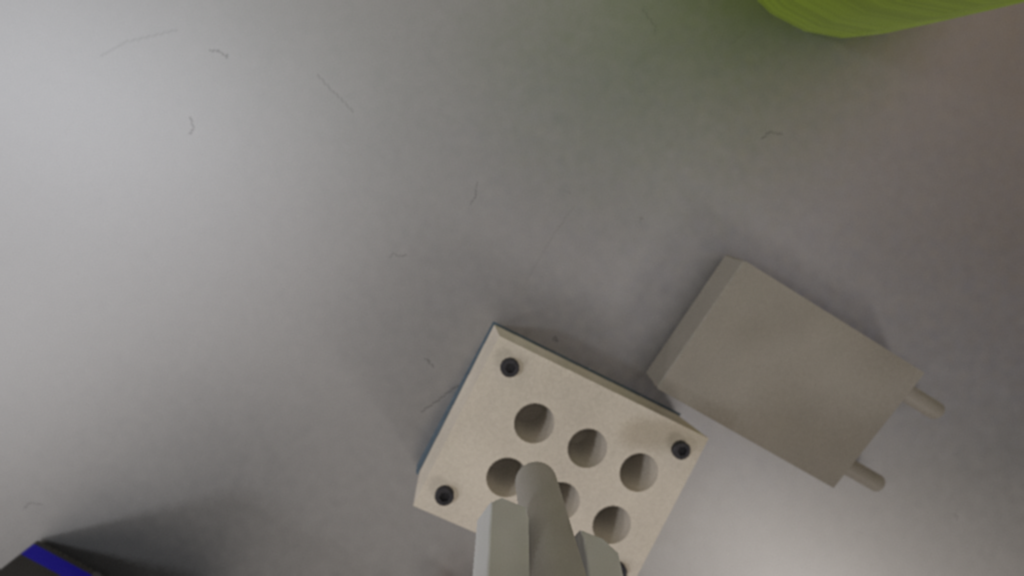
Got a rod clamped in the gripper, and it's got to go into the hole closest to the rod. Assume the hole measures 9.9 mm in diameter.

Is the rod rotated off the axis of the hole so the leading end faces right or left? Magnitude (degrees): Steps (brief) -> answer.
Leading end at (535, 481)
20 mm back along its center line: (548, 540)
If it were straight, that would be at (556, 545)
The difference has a component of 6.4 px left
At about 7.02 px/mm, that's 6.4 / 7.02 = 0.9 mm
Its back end leans asin(0.9 / 20) = 3° that way, so its leading end points right
Final answer: Right, 3°
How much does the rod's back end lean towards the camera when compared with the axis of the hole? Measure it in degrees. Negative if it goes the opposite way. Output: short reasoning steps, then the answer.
If it were straight, the rod would be seen about 27° from end-on
It's seen about 24° from end-on
Its back end leans 27 - 24 = 3° closer to the camera, so its leading end points farther from the camera
Final answer: 3
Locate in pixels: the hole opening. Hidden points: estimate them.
(534, 423)
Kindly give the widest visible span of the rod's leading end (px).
41 px
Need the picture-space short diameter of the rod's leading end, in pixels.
40 px
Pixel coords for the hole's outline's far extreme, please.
(541, 442)
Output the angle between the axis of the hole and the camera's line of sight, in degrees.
21°
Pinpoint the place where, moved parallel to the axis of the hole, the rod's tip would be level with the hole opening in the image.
(518, 427)
